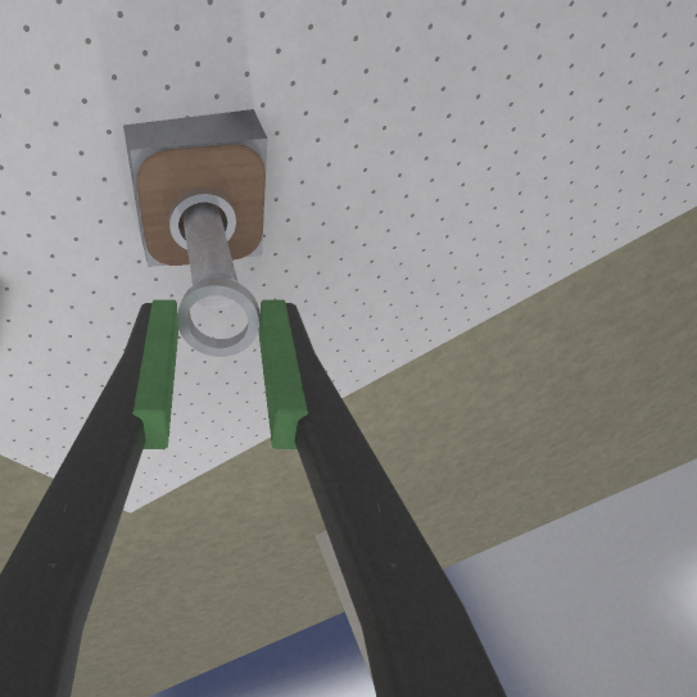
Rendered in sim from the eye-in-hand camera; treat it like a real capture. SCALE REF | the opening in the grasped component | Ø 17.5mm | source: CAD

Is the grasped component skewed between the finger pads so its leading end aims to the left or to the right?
Right
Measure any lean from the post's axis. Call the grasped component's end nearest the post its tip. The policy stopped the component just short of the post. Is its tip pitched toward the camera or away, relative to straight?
Its tip is pitched away from the camera.
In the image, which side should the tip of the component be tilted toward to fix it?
Left
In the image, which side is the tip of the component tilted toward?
Right
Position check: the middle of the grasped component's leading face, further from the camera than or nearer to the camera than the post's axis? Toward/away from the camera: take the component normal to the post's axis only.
Further
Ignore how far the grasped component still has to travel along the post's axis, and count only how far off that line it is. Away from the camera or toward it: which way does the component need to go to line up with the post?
toward
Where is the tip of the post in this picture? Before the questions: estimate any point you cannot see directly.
[217, 292]
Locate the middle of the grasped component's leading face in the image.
[219, 313]
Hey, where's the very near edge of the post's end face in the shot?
[213, 274]
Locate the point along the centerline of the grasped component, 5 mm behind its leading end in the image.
[217, 322]
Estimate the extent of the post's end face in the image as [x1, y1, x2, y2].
[194, 273, 239, 309]
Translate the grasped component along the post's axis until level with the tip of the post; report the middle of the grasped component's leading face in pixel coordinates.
[216, 300]
